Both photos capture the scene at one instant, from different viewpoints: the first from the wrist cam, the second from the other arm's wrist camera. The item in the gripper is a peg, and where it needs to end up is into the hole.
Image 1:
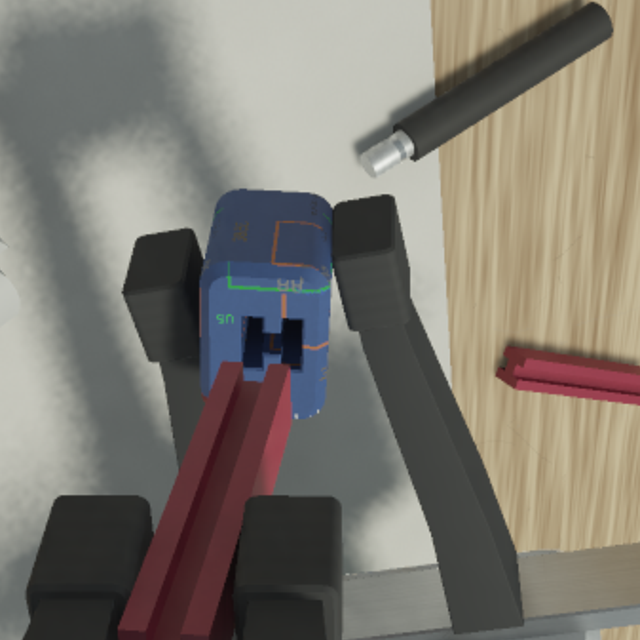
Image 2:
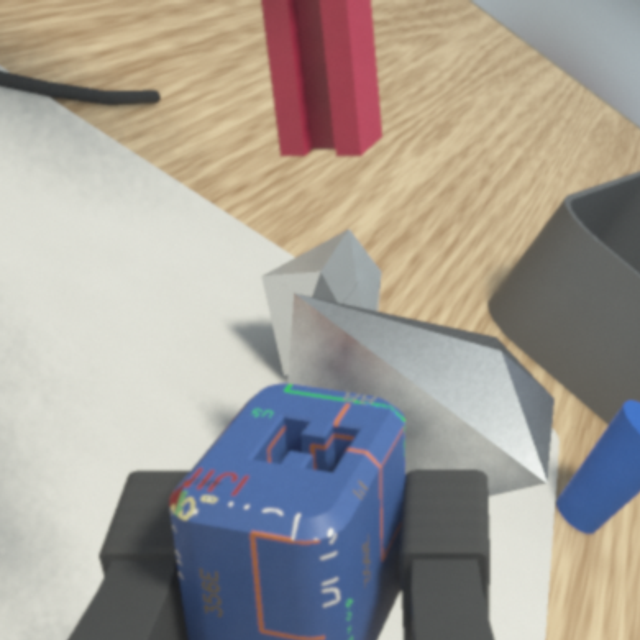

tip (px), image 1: (257, 392)
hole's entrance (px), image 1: (271, 344)
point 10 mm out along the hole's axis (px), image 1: (267, 381)
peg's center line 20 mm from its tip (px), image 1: (228, 479)
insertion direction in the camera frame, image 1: [0.01, -0.59, 0.81]
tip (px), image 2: (332, 146)
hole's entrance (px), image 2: (306, 441)
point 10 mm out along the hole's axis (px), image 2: (302, 363)
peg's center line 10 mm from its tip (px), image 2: (322, 49)
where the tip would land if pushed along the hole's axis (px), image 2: (342, 388)
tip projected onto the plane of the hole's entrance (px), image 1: (272, 275)

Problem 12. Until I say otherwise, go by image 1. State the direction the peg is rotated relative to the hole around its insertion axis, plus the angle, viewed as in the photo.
counterclockwise, 3°

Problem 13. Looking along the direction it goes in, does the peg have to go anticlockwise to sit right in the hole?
No

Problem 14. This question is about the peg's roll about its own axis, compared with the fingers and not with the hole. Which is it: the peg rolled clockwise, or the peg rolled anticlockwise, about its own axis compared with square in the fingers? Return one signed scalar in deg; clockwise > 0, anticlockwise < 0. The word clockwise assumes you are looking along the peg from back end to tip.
0

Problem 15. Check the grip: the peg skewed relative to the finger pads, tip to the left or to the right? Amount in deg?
right, 5°

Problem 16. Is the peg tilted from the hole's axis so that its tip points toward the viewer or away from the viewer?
away

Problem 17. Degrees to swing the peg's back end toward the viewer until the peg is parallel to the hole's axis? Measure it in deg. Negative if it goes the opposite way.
-4

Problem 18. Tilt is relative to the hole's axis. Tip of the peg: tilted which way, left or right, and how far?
6° to the right

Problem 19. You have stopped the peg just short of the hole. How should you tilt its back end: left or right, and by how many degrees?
Right, 6°

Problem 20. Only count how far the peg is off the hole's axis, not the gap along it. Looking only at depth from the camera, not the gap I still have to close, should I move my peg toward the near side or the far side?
Toward the far side.

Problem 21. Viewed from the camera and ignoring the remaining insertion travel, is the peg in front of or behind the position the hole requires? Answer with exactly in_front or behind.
in_front
